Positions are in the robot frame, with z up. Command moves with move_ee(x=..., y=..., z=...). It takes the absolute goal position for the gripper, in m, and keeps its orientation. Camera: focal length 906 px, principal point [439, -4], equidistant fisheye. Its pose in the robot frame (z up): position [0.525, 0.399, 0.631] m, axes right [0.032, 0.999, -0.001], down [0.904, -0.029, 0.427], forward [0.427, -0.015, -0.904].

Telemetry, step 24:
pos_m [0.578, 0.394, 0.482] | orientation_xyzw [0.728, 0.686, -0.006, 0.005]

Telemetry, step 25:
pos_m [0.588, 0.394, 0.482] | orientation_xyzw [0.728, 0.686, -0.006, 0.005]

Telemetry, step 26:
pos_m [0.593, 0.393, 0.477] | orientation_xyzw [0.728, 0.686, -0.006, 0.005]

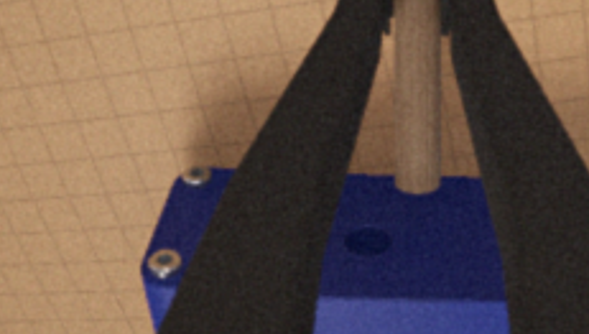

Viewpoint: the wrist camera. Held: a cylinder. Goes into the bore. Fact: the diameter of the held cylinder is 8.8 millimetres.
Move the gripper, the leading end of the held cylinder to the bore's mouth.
move_ee(x=0.603, y=0.383, z=0.482)
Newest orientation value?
[0.728, 0.686, -0.006, 0.005]
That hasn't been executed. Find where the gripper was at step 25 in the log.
[0.588, 0.394, 0.482]
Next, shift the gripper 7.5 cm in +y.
move_ee(x=0.593, y=0.468, z=0.477)
